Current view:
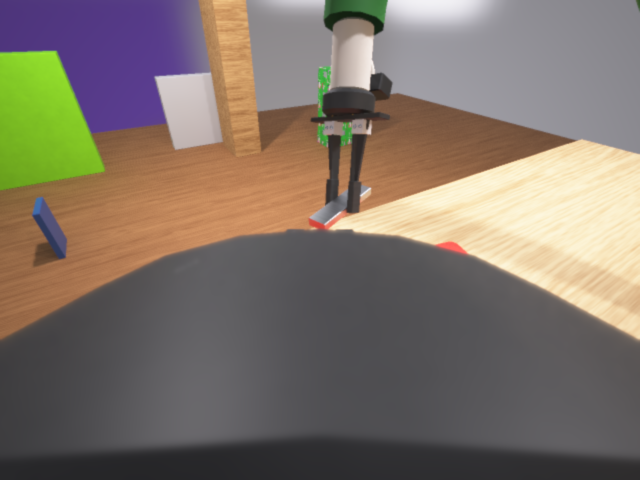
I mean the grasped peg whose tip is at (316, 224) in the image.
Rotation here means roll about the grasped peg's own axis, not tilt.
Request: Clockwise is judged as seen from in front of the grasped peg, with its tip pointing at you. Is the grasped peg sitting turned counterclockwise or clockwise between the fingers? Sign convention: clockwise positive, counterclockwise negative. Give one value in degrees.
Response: 13
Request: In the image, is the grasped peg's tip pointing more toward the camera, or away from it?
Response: toward
